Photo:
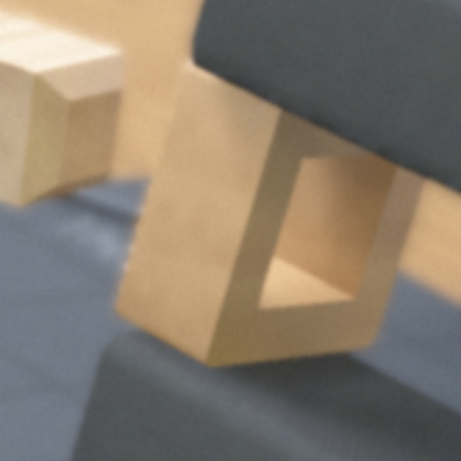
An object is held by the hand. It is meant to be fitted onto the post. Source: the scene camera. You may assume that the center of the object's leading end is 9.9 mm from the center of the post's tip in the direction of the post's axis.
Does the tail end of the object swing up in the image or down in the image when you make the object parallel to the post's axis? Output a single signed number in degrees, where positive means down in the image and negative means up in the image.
-6
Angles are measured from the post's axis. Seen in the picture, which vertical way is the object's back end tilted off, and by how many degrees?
Down, 6°
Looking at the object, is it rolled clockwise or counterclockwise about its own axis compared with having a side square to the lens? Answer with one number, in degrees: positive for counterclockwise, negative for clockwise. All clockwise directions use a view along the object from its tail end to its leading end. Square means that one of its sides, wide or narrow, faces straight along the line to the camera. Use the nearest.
+19
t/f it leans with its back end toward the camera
true
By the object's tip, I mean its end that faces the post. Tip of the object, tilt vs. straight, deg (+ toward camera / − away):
-2°
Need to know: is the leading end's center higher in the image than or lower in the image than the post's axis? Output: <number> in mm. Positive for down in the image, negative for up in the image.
0
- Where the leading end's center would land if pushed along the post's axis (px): (94, 133)
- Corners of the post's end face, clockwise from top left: (69, 100), (124, 87), (113, 170), (58, 184)
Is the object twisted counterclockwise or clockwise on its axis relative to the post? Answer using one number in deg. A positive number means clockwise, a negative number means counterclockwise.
+6
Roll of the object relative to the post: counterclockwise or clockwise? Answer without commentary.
Clockwise
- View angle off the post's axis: 55 degrees
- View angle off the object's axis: 55 degrees
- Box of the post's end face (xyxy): [58, 87, 124, 184]
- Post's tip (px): (91, 135)
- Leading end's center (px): (233, 181)
